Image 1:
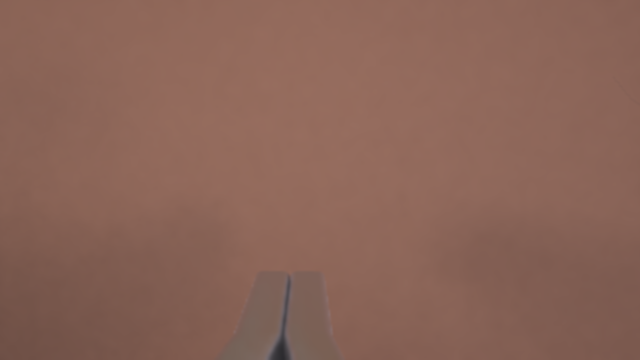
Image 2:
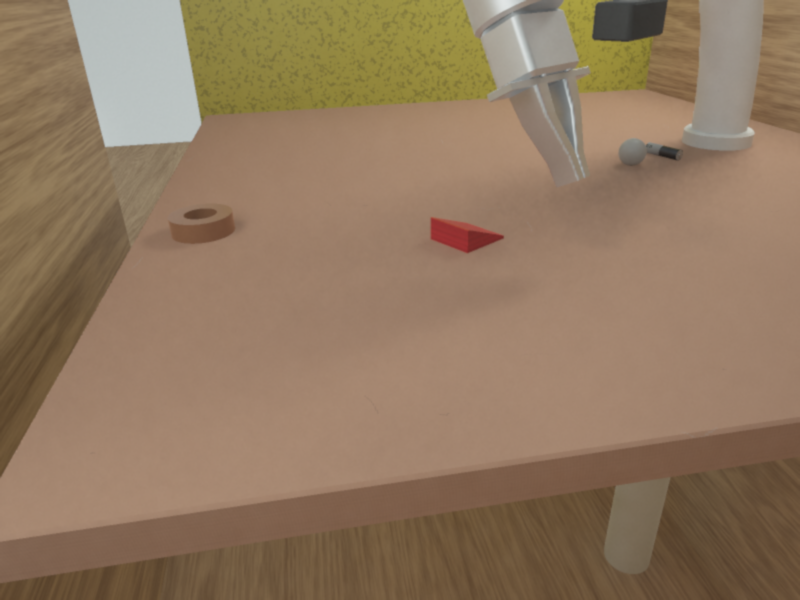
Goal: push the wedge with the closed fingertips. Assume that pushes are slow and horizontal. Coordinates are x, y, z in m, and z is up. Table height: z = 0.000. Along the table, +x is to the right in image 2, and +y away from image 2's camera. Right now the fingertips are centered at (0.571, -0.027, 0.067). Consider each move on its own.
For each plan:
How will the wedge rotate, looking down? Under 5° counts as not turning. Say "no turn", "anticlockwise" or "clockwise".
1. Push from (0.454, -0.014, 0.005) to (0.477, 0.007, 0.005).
no turn
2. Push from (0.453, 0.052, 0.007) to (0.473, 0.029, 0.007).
no turn
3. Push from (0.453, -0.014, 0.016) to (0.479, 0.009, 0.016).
no turn
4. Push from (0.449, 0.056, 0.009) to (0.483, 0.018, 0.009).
no turn
